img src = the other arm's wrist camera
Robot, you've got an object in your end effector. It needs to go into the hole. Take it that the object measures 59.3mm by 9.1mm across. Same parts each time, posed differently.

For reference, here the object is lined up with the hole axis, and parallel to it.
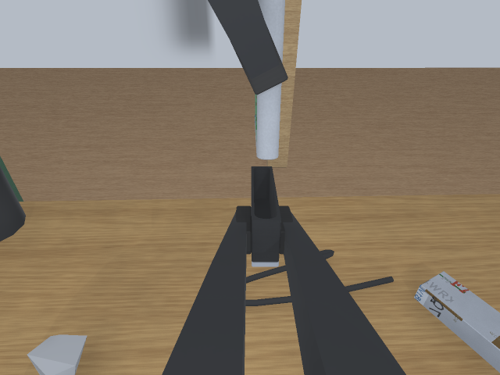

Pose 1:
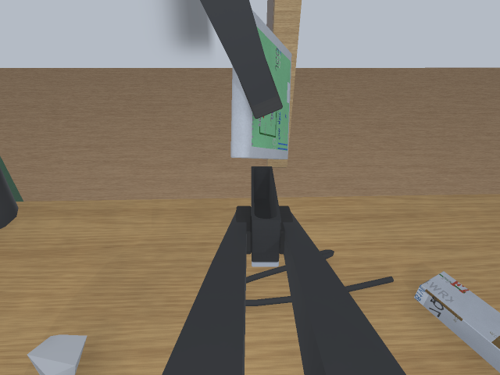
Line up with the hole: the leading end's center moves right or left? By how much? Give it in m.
0.0004 m right
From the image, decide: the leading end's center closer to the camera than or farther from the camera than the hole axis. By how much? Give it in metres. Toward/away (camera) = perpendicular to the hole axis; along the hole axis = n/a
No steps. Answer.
0.0003 m farther
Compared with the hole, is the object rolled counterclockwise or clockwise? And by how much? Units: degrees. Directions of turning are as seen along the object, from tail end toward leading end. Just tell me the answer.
25 degrees clockwise
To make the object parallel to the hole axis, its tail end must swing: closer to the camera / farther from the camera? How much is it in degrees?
21 degrees closer
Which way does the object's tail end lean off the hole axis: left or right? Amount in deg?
0 degrees
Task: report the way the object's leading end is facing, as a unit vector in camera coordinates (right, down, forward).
[-0.02, 1.00, 0.09]

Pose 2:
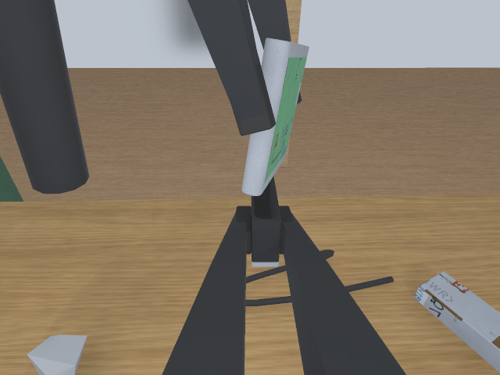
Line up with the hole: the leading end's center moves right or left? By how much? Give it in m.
0.0012 m left
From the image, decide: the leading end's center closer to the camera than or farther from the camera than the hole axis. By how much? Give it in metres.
0.0032 m closer
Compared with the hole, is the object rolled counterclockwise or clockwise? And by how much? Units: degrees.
17 degrees clockwise
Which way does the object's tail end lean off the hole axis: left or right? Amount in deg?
9 degrees right
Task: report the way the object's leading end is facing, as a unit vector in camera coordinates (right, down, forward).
[-0.15, 0.89, 0.44]

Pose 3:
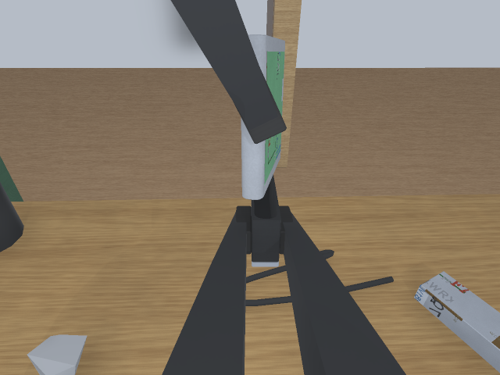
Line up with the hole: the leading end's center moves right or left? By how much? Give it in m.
0.0001 m left
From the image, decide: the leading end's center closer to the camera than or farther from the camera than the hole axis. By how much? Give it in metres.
0.0082 m closer
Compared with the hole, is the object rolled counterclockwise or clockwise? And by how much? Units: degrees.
13 degrees clockwise
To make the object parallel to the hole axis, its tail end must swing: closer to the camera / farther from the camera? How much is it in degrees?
2 degrees closer
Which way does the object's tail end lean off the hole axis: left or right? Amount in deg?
0 degrees
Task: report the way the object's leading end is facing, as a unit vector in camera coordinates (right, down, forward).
[0.00, 0.91, 0.41]

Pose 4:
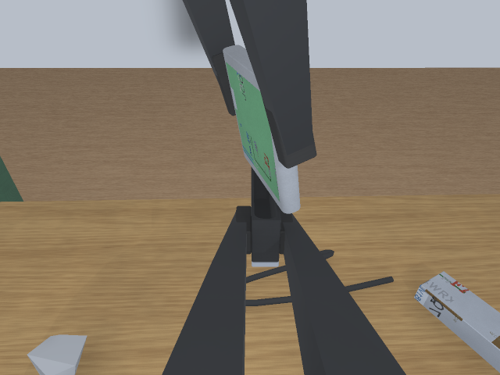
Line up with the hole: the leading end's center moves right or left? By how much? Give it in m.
0.0027 m left
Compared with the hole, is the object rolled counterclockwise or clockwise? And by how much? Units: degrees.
19 degrees counterclockwise
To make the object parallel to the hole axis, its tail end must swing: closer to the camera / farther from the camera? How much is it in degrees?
14 degrees farther
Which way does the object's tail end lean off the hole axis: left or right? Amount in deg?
8 degrees left
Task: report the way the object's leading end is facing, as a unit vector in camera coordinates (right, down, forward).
[0.16, 0.76, 0.63]

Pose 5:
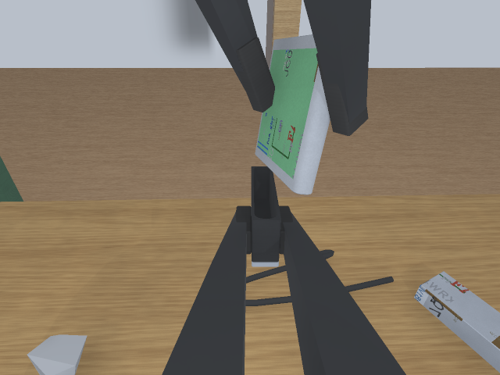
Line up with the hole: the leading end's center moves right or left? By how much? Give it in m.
0.0077 m left
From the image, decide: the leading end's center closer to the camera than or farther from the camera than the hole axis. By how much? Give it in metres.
0.0057 m closer
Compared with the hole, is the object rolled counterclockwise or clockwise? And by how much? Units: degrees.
16 degrees counterclockwise
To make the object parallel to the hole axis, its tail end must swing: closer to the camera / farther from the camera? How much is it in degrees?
6 degrees closer
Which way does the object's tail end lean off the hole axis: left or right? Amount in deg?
8 degrees right
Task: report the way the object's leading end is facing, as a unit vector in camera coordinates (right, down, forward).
[-0.15, 0.92, 0.36]

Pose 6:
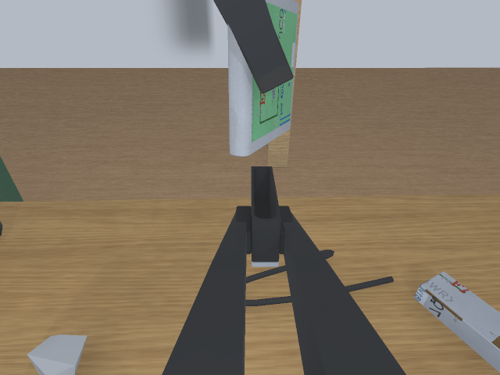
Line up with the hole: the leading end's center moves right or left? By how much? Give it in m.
0.0002 m right
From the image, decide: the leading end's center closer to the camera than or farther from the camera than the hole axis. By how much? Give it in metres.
0.0036 m closer
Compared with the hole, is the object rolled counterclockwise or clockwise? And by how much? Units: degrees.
25 degrees clockwise
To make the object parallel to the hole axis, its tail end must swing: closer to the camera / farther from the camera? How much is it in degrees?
2 degrees closer
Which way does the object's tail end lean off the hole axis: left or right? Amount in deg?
1 degree right
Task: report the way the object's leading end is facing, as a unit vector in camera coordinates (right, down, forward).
[-0.01, 0.91, 0.41]

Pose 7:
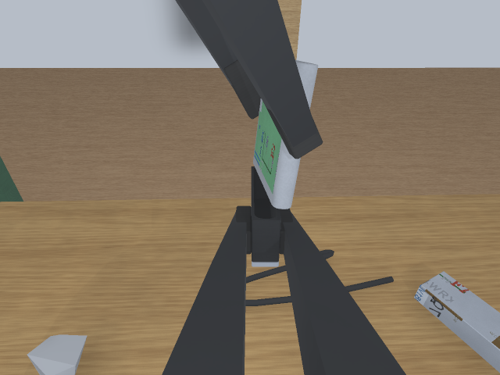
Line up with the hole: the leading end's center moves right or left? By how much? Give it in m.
0.0029 m left
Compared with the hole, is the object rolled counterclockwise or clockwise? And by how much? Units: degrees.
9 degrees counterclockwise
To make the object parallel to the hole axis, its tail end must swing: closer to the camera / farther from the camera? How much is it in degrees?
1 degree closer
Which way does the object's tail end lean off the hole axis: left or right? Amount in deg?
6 degrees right
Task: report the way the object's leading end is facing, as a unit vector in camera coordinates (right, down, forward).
[-0.11, 0.90, 0.42]
